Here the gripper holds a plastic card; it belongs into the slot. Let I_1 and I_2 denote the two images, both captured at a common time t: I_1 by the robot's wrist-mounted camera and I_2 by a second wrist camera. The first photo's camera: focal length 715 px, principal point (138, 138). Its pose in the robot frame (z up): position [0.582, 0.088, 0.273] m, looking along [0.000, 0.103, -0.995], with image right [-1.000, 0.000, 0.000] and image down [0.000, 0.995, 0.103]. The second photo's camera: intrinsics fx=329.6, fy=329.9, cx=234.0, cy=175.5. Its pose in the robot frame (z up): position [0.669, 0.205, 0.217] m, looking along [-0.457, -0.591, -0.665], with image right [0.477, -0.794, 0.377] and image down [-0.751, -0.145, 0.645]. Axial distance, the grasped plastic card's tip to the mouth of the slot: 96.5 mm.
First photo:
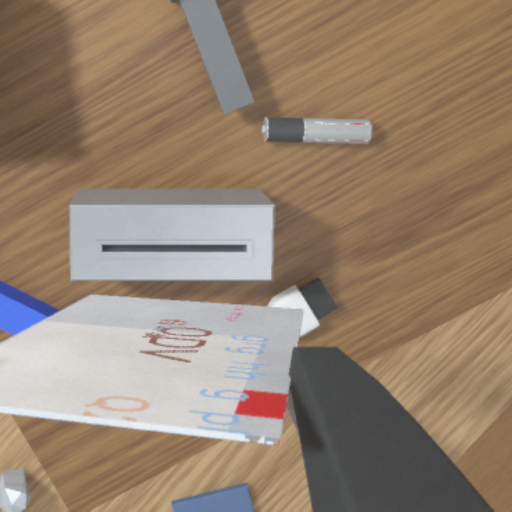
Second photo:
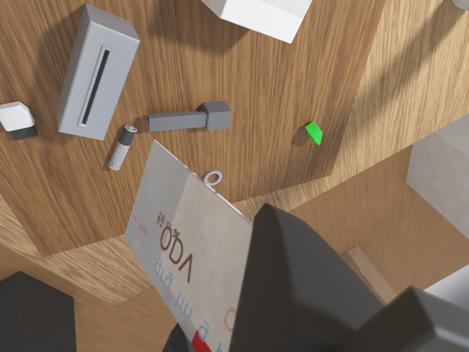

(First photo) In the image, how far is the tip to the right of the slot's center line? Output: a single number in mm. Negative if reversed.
0
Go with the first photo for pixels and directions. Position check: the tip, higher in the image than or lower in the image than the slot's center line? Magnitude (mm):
11 mm higher
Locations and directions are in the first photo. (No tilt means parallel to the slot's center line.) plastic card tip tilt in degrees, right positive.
15
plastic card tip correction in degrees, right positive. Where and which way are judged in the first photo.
-15
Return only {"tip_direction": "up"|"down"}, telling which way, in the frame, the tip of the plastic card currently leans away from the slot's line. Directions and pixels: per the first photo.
{"tip_direction": "down"}
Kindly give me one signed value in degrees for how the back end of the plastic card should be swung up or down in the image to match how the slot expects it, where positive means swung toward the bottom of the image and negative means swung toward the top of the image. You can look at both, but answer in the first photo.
+8°
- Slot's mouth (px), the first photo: (174, 248)
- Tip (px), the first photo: (193, 303)
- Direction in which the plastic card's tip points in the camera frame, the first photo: [0.26, 0.04, 0.97]
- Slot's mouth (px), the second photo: (94, 90)
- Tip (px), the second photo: (138, 191)
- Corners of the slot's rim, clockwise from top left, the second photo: (105, 50), (109, 51), (85, 125), (81, 124)
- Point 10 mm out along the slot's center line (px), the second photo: (96, 97)
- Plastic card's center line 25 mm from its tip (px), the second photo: (161, 218)
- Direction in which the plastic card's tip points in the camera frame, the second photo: [-0.59, -0.44, 0.67]
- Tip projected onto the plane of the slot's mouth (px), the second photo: (112, 94)
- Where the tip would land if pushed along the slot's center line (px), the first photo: (174, 220)
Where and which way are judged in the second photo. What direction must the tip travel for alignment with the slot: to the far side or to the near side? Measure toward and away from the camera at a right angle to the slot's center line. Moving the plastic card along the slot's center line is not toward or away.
Near side
